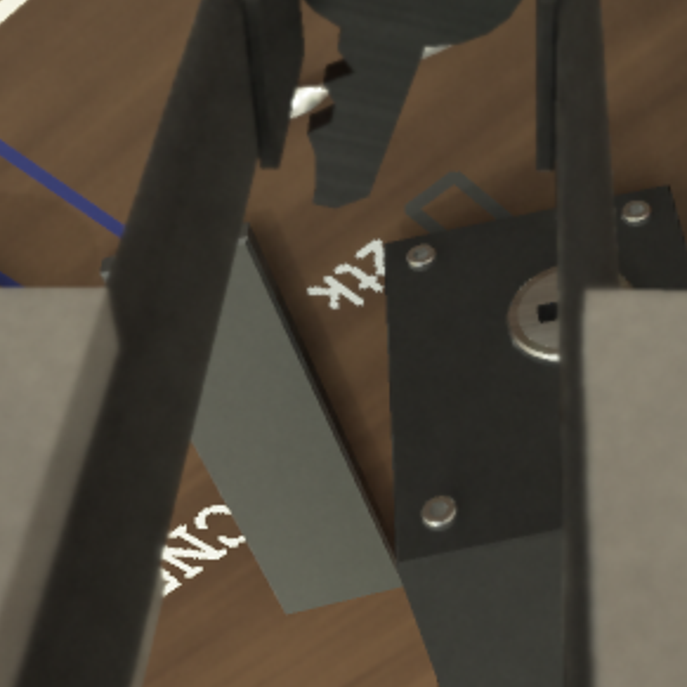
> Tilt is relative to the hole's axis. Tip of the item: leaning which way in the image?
Left
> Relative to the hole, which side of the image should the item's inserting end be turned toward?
Right
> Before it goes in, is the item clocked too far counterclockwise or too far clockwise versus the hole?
clockwise
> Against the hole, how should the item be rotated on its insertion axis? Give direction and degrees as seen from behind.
Anticlockwise 6.2°
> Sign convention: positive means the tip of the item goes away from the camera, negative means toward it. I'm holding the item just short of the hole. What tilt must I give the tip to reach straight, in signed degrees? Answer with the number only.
-16.2
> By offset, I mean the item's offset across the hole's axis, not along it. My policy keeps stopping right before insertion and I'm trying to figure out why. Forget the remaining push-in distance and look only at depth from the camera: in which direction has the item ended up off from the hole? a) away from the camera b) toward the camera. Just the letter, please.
b
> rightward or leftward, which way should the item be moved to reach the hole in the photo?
rightward
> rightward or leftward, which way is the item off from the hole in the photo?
leftward
